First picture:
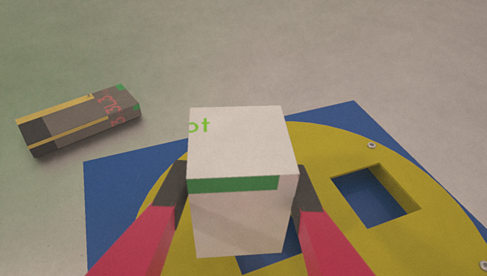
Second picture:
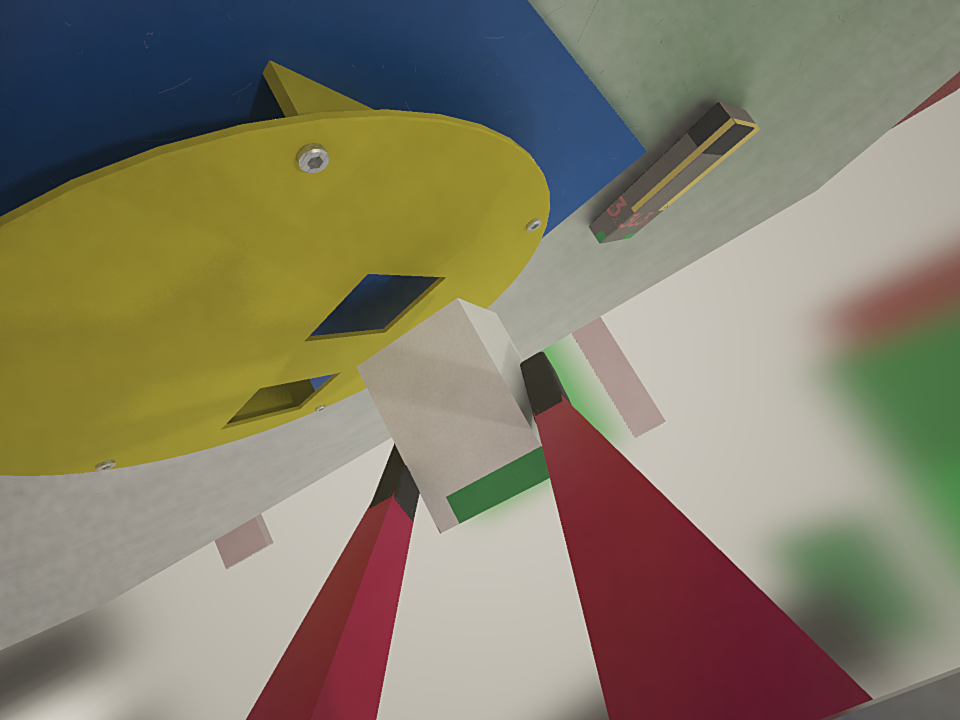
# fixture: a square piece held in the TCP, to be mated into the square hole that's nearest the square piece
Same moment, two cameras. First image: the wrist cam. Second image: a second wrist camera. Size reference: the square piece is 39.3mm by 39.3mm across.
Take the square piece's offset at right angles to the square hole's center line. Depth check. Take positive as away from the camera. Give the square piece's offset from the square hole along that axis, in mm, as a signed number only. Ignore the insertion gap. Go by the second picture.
-12.6

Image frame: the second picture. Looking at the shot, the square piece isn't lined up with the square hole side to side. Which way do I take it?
Left

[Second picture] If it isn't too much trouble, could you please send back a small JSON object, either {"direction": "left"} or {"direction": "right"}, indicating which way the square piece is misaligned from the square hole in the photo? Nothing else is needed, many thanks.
{"direction": "right"}

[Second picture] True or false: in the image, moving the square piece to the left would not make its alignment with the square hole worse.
True
